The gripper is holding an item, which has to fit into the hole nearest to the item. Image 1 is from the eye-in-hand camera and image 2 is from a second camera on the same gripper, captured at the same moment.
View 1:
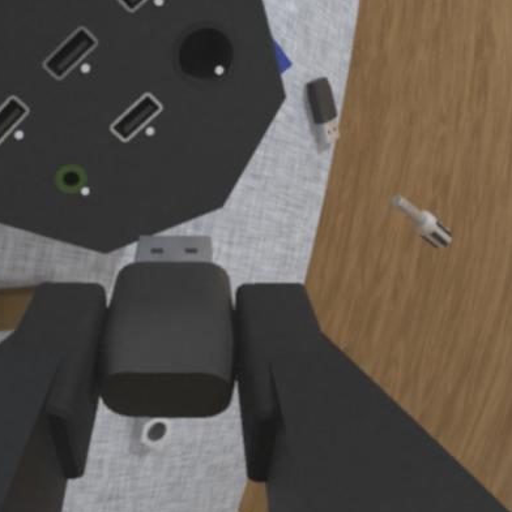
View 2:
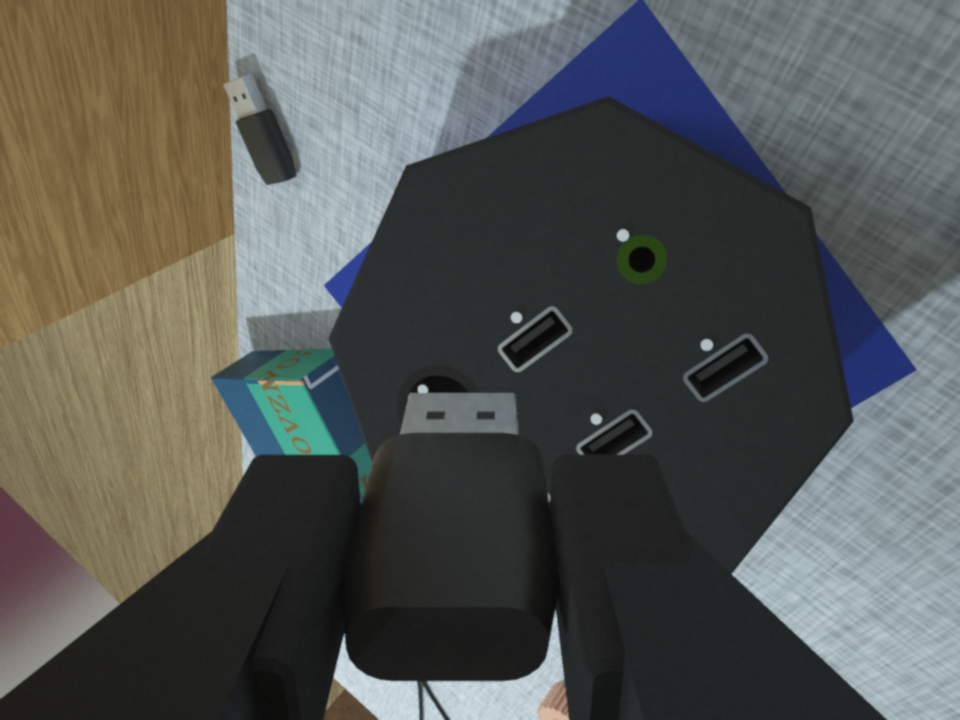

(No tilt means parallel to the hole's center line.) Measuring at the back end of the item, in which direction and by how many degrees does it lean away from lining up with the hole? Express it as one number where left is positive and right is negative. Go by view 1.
+11°

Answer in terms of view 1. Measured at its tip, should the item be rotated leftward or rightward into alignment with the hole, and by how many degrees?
Leftward, 11°

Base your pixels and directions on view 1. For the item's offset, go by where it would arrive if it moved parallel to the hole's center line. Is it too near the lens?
No

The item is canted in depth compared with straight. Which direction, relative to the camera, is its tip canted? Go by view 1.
Away from the camera

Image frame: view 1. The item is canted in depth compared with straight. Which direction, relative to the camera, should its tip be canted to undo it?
Toward the camera

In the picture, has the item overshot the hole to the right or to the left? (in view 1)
It has overshot to the left.

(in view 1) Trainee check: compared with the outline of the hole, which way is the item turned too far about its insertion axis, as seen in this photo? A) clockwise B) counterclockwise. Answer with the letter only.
A
